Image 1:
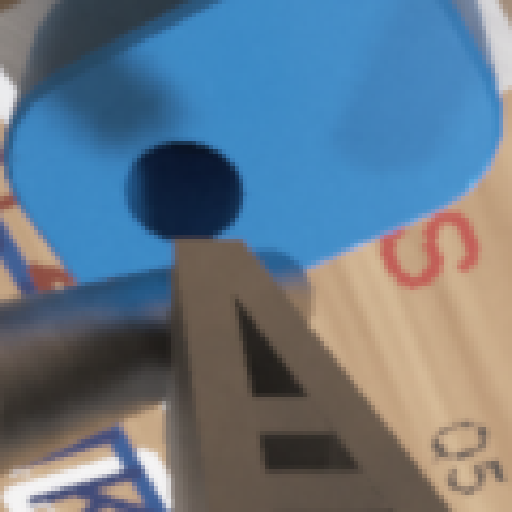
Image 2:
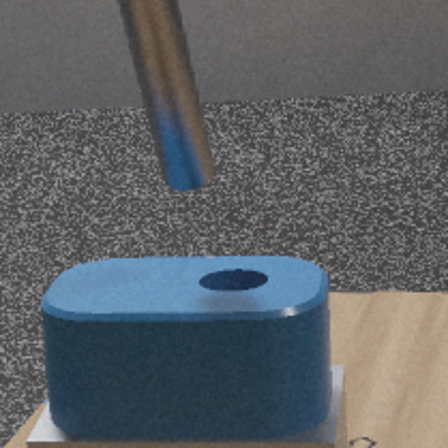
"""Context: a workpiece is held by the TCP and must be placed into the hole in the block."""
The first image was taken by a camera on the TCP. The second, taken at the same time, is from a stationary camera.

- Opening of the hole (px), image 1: (184, 192)
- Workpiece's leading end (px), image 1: (263, 300)
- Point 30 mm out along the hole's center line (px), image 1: (161, 383)
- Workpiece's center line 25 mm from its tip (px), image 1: (178, 328)
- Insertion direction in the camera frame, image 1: [0.13, -0.63, 0.77]
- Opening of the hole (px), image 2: (233, 280)
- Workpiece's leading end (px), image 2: (188, 170)
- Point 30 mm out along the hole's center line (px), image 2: (224, 104)
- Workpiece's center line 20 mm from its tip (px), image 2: (167, 84)
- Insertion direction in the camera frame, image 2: [0.06, 0.95, 0.30]
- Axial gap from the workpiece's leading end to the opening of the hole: 18.1 mm
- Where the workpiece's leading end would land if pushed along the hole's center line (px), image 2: (194, 273)
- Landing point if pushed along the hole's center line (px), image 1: (267, 192)
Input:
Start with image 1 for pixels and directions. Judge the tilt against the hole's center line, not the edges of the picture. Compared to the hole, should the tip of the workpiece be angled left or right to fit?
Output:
Left.
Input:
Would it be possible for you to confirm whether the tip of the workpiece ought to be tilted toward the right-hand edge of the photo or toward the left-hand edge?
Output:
It ought to be tilted toward the left-hand edge.
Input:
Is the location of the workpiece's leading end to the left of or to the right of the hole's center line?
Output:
Right
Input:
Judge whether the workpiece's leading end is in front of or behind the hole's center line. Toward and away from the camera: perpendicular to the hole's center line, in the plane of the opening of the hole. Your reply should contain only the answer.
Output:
In front
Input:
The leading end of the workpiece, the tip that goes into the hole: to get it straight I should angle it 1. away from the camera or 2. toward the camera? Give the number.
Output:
2
